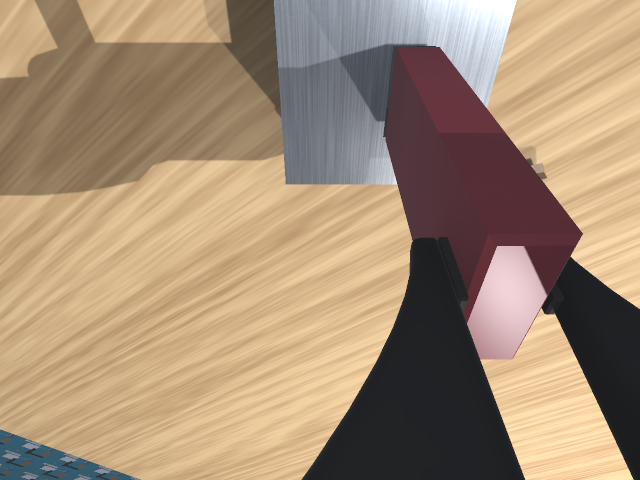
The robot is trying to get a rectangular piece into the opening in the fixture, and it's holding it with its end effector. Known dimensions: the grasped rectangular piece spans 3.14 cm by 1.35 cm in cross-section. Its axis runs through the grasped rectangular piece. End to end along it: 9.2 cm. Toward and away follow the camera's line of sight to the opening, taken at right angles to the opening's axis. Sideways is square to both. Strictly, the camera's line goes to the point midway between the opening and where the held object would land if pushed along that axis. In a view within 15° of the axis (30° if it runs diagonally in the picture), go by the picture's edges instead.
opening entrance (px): (407, 94)
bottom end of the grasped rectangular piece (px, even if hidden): (409, 95)
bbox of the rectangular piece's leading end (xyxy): [388, 50, 434, 135]
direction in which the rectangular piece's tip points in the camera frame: [0.00, -0.66, 0.75]
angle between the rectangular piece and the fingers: 1 degree
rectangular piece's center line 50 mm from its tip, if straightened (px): (444, 172)
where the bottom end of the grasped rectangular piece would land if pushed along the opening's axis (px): (407, 91)

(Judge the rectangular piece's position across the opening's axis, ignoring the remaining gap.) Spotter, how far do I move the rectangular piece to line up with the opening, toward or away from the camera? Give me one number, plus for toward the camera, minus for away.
-1.2 mm

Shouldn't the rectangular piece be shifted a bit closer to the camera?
No

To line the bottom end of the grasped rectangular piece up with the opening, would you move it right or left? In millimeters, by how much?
left, 0.6 mm
